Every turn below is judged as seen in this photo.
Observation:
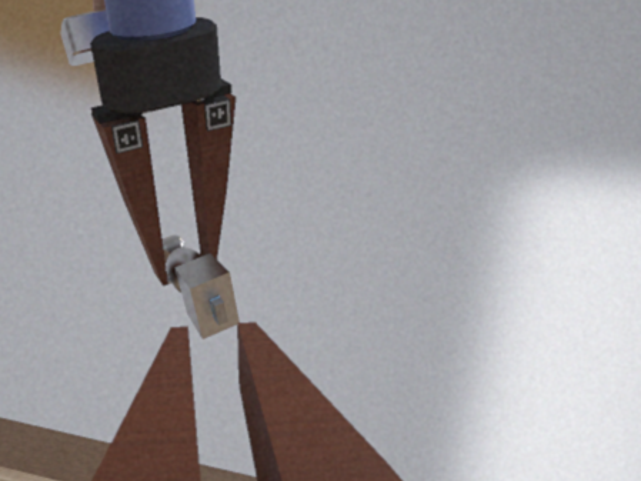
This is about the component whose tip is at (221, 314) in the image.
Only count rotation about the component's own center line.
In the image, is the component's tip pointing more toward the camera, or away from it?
toward
